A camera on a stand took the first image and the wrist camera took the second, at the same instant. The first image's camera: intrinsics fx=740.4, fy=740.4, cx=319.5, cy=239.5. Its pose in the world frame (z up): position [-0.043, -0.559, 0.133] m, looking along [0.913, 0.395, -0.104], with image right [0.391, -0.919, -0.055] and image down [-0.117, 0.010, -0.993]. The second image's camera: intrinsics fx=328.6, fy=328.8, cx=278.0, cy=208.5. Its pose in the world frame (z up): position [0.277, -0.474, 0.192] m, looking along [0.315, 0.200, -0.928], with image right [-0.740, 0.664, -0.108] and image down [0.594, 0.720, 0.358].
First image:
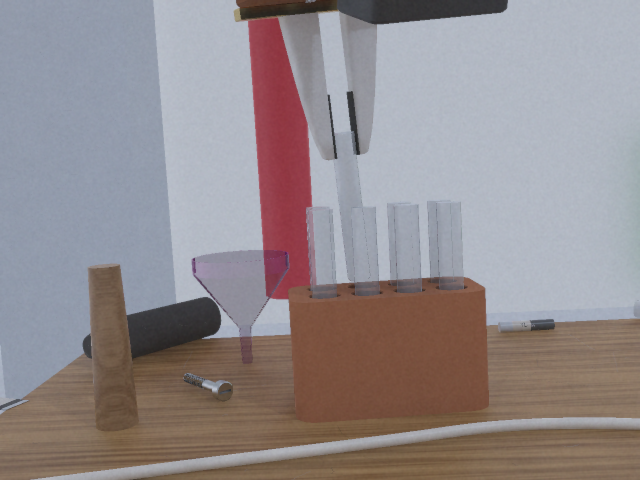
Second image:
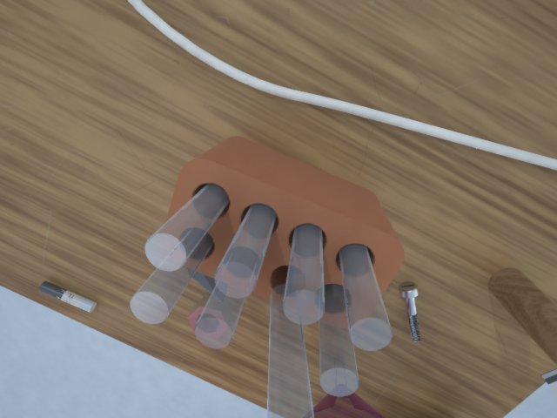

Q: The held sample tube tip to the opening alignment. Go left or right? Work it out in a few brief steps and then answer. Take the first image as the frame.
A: Tip at [359, 278], opening at [362, 285]
Gap along the axis ≈ 3.3 mm
Pushed straight in, it lands at [359, 284]
Its miss has a component of 2.6 px left
Scale that way ≈ 1.77 px/mm
Offset = 2.6 / 1.77 = 1.5 mm
Answer: right
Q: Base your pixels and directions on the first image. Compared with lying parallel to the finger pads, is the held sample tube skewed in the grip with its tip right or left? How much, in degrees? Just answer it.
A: 0 degrees
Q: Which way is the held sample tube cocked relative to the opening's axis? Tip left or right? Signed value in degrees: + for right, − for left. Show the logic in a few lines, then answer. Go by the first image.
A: Tip at [359, 278]
50 mm back along its center line: [349, 192]
If it were straight, that would be at [354, 190]
The difference has a component of 5.8 px left
At about 1.8 px/mm, that's 5.8 / 1.8 = 3.2 mm
Its rear end leans asin(3.2 / 50) = 4° that way, so its tip points right
Answer: 4
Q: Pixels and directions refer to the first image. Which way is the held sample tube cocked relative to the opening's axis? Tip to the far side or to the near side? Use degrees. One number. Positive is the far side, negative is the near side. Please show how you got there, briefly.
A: If it were straight, the held sample tube would be seen about 81° from end-on
It's seen about 74° from end-on
Its rear end leans 81 - 74 = 7° to the near side, so its tip points to the far side
Answer: 7
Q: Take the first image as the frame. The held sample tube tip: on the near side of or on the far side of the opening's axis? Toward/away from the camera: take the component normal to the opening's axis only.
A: far side
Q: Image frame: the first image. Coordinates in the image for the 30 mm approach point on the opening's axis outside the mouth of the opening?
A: [359, 232]
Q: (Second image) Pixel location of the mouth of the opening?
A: [287, 281]
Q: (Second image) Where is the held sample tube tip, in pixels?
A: [284, 295]
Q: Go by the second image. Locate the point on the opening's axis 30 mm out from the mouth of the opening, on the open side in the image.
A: [281, 326]
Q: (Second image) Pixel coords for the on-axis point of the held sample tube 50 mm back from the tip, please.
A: [288, 380]
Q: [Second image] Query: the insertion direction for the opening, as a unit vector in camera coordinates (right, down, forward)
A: [0.11, -0.36, 0.93]
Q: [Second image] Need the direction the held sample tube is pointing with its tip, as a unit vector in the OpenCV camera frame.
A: [-0.01, -0.28, 0.96]
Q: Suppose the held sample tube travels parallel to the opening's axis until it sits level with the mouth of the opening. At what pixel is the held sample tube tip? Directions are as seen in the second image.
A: [285, 291]
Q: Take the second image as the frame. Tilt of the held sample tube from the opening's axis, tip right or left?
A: left
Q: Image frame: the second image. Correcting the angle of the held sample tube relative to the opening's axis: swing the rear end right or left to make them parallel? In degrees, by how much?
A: left, 6 degrees
